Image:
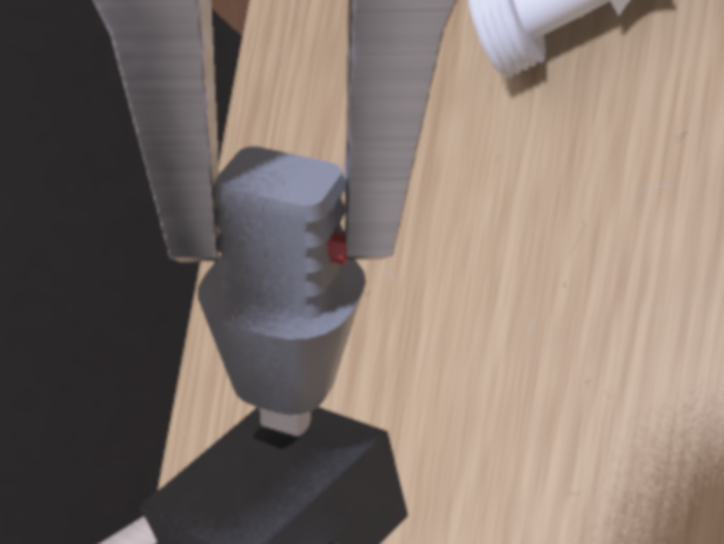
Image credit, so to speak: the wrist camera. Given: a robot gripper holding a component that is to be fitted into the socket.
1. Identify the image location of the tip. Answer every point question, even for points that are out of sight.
[285, 421]
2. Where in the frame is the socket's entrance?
[277, 434]
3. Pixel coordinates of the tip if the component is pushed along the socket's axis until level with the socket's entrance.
[292, 444]
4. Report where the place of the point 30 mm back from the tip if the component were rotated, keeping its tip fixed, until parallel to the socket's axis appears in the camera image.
[216, 214]
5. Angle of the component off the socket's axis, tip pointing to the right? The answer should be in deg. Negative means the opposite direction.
-12.0
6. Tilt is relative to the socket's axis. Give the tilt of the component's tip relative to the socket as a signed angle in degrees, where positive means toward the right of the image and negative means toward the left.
-12.0°
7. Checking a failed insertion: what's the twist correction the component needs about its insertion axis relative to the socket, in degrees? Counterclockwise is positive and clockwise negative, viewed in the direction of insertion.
-18.9°
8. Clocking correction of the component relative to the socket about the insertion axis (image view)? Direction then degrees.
CW 18.9 deg
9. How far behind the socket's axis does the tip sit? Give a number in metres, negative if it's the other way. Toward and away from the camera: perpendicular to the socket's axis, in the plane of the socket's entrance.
-0.0034
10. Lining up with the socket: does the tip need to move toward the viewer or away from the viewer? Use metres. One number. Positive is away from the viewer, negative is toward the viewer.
0.0034
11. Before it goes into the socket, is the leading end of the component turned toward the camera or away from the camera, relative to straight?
away
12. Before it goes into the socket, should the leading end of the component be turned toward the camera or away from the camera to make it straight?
toward
